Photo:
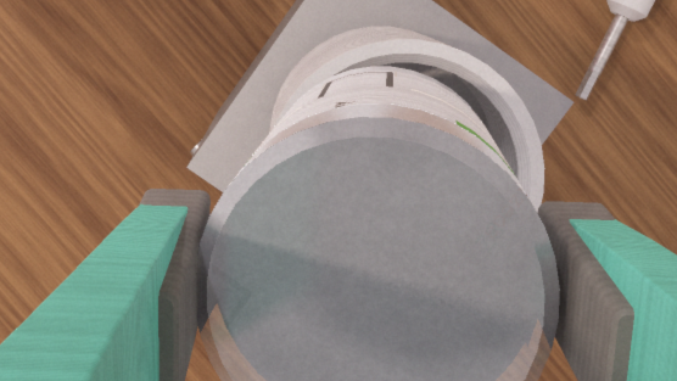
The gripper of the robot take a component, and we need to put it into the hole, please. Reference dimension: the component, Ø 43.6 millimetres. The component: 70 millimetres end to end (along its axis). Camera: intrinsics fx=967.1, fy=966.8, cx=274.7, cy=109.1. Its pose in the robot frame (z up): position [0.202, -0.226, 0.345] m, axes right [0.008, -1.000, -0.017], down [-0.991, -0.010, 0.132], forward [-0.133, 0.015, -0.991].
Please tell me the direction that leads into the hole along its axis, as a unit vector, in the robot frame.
[0.00, 0.00, -1.00]
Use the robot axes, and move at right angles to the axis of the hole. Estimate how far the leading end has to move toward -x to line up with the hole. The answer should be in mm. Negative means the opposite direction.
1
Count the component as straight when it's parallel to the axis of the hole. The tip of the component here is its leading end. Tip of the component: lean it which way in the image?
Left
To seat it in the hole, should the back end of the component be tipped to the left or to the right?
right
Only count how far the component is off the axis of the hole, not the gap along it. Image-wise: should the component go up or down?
Down
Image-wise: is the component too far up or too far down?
Too far up
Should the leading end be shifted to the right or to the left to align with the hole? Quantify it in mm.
right, 5 mm
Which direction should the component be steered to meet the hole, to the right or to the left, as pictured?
It should be steered to the right.
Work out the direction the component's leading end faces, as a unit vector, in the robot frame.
[0.00, -0.10, -0.99]
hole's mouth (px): [403, 179]
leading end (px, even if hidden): [380, 180]
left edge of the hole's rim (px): [287, 179]
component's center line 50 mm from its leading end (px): [375, 255]
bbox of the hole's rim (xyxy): [288, 63, 520, 291]
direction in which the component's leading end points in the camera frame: [0.12, -0.13, 0.98]
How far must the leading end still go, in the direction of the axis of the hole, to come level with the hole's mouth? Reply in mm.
Unclear from nearly end-on: roughly 1 to 21 mm. A side view would help.
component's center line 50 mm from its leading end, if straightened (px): [413, 255]
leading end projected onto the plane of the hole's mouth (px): [377, 175]
